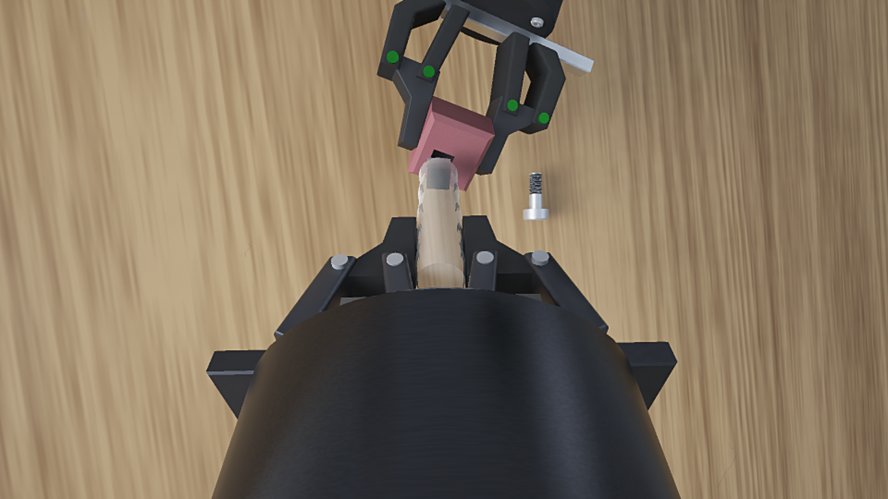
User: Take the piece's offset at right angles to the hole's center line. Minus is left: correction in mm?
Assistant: 0.8 mm
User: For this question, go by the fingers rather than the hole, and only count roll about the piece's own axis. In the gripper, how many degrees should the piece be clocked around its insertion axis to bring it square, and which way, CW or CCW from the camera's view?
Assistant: 5° CCW
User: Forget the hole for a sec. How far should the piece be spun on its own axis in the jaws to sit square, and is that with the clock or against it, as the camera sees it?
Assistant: 5 degrees against the clock
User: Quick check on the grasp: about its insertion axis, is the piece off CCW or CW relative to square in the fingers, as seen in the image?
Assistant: CW
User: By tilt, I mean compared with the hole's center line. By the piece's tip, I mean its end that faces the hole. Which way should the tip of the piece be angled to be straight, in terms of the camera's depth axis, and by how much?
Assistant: Toward the camera, 2°
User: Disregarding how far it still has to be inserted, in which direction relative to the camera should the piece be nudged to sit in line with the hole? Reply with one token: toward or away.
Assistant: away
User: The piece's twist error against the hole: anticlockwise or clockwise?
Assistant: The twist error is anticlockwise.
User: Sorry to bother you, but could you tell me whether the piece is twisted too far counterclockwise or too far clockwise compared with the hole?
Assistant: Counterclockwise
